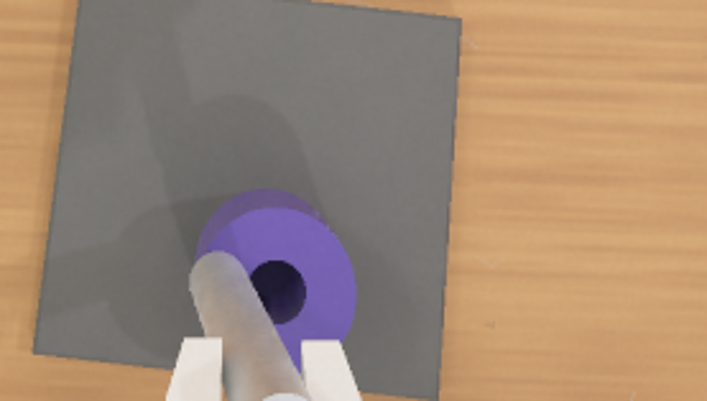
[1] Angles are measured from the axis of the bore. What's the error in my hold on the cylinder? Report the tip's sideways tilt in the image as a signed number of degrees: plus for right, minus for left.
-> -5°
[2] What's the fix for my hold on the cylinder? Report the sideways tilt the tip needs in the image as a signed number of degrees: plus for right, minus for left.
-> 5°
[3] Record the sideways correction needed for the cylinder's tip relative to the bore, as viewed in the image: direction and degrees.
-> Right, 5°
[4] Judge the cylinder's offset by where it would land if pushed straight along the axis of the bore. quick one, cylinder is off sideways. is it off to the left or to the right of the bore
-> to the left
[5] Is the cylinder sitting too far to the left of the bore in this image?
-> Yes
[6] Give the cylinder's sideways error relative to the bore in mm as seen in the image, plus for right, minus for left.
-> -7.4 mm
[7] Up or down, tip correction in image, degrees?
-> Down 3°
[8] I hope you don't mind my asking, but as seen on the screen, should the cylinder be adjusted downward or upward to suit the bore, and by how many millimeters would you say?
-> Downward, 1.7 mm
